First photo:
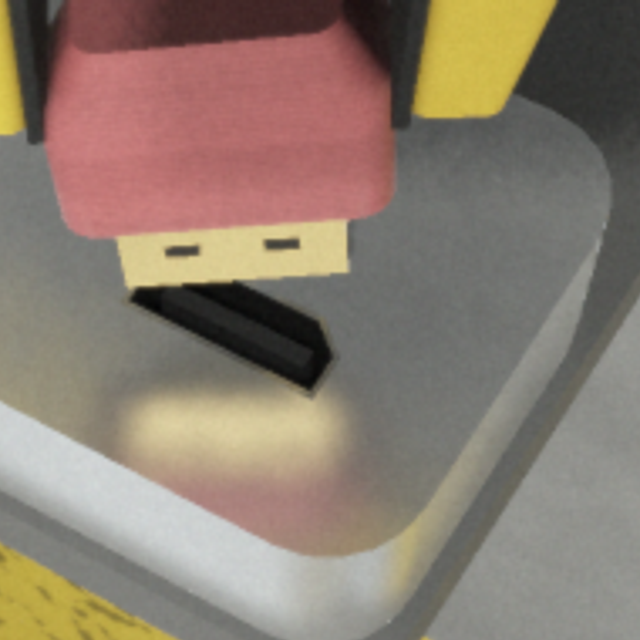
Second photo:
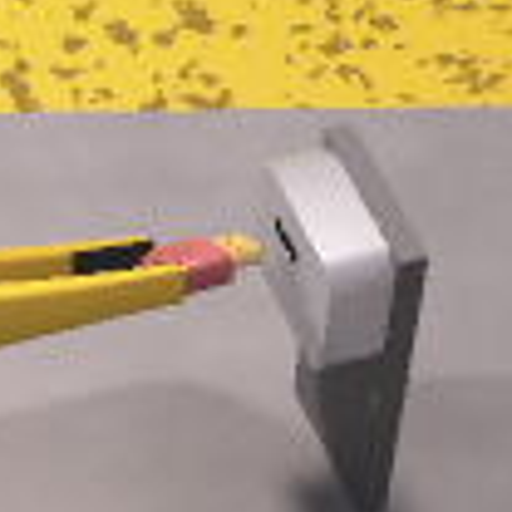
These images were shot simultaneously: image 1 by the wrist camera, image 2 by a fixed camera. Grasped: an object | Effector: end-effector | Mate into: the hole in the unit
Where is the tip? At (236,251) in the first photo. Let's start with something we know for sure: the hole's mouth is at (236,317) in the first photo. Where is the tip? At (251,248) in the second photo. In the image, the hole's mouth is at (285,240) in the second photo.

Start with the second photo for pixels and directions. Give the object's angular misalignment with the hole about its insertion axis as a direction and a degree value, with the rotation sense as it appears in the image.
anticlockwise 30.7 deg
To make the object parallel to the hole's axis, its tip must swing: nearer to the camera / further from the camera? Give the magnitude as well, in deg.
3.6° nearer
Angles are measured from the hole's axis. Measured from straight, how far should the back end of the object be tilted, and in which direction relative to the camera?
3.6°, away from the camera
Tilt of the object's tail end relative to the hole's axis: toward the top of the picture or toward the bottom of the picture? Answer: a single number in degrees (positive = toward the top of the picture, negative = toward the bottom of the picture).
-1.4
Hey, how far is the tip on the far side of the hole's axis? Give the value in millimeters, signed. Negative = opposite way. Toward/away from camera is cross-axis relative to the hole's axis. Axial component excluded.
0
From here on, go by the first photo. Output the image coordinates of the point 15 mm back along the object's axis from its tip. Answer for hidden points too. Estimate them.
(219,120)
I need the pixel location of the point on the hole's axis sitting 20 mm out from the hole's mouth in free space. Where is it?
(237,156)
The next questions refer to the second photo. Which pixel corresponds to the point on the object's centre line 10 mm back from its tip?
(213,259)
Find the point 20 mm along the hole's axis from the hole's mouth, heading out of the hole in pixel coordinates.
(208,259)
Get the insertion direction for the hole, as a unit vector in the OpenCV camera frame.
[0.95, -0.25, 0.19]
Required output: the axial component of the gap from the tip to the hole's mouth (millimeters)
9
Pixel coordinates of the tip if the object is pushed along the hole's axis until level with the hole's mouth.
(285,240)
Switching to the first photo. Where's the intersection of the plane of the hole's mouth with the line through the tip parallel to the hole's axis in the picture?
(236,317)
